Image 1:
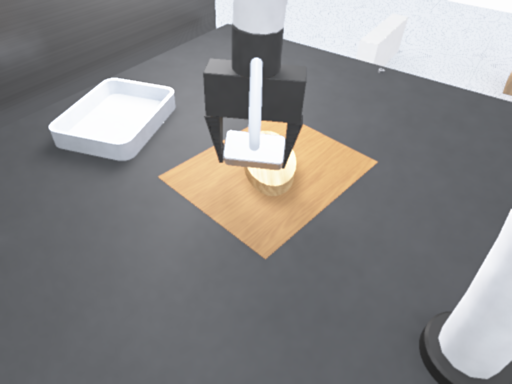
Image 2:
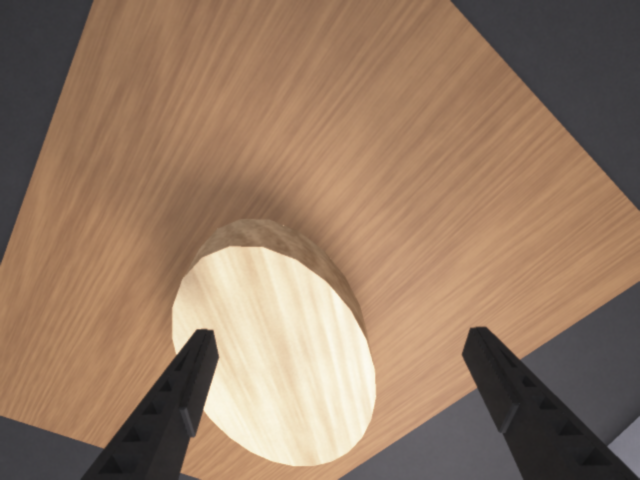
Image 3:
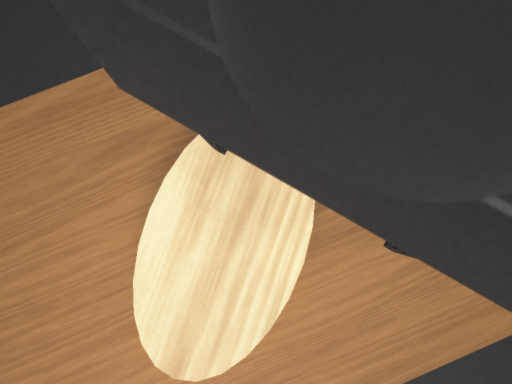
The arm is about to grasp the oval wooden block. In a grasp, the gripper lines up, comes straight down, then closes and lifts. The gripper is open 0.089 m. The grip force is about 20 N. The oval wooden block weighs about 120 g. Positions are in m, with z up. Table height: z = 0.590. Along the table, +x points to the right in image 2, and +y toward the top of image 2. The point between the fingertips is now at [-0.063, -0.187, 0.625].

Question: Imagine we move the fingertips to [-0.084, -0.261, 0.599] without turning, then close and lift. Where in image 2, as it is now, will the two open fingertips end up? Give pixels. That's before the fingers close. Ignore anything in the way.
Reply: [212, 405] and [377, 402]

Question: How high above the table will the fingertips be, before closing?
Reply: 0.009 m

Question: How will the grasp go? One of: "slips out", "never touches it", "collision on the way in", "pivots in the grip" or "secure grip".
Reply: secure grip
